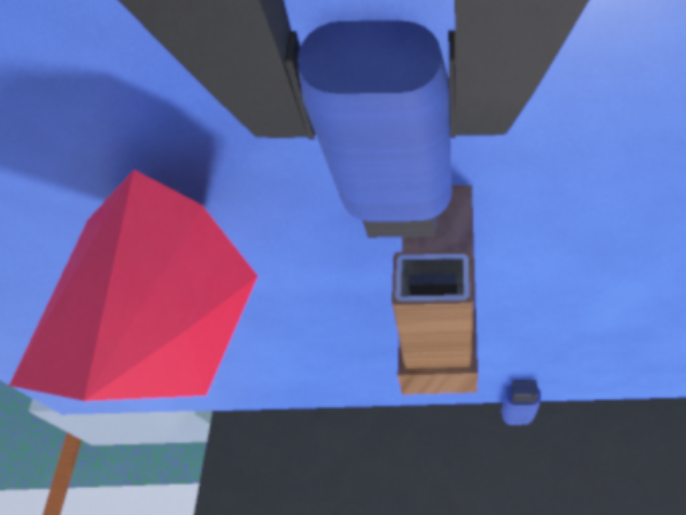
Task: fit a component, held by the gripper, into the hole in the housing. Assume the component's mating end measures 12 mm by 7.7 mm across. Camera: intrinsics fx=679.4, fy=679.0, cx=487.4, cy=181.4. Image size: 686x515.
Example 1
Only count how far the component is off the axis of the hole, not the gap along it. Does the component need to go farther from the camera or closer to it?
Closer to the camera, by 4.1 mm.

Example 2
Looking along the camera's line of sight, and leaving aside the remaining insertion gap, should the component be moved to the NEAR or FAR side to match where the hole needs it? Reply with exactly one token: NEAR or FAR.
NEAR

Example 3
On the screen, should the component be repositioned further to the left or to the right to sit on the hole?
It should be repositioned further to the right.

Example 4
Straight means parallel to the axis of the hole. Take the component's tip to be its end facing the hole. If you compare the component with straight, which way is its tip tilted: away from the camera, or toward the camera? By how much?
Away from the camera, 8 degrees

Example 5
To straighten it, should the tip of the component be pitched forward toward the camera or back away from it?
The tip should be pitched forward toward the camera.

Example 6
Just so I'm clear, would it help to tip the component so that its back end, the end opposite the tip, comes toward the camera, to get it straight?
No
